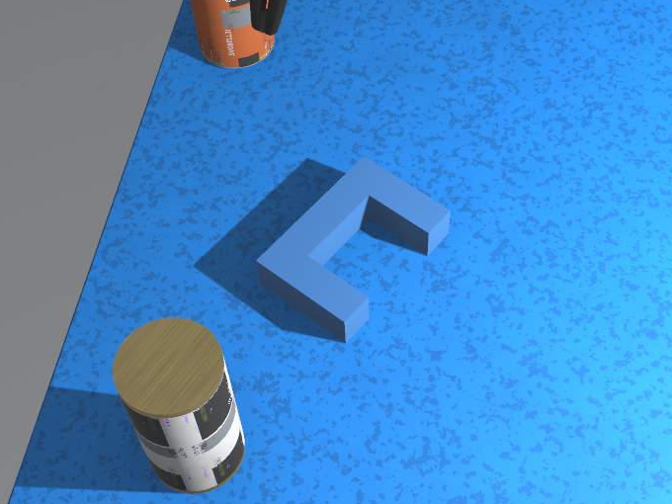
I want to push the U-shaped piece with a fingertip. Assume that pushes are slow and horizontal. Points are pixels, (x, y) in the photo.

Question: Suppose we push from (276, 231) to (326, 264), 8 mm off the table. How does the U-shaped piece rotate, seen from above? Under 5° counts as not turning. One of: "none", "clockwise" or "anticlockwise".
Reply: anticlockwise
